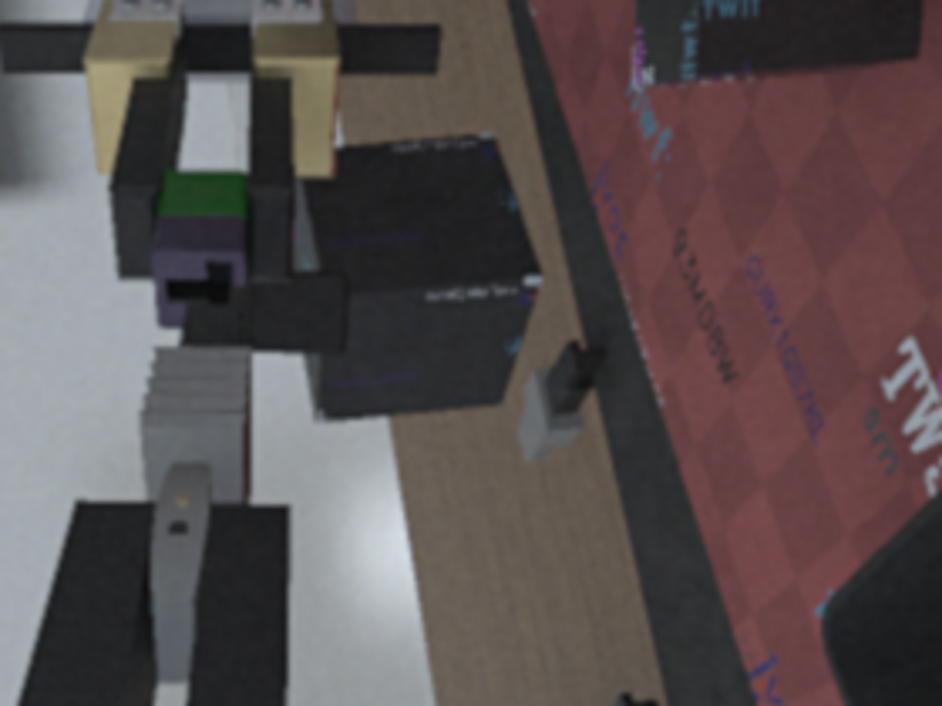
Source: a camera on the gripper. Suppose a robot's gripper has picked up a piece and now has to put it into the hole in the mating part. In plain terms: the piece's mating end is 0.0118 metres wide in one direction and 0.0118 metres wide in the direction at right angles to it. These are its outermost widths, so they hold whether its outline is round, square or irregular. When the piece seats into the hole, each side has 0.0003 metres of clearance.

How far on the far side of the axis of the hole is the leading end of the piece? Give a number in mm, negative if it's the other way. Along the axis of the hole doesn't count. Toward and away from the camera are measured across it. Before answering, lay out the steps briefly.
Tip at (220, 314), hole at (199, 291)
Gap along the axis ≈ 18.1 mm
Pushed straight in, it lands at (223, 260)
Its miss has a component of 33.0 px closer to the camera
Scale that way ≈ 4.51 px/mm
Offset = 33.0 / 4.51 = 7.3 mm
Answer: -7.3
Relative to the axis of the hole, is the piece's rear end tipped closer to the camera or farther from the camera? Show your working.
If it were straight, the piece would be seen about 34° from end-on
It's seen about 27° from end-on
Its rear end leans 34 - 27 = 7° closer to the camera, so its tip points farther from the camera
Answer: Closer
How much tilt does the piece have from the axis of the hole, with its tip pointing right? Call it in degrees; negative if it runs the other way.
2
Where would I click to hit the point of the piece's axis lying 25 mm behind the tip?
(210, 385)
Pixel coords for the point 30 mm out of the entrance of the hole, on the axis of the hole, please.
(191, 386)
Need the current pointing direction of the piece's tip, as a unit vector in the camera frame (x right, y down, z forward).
[0.03, -0.59, 0.81]
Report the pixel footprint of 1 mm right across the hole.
5.2
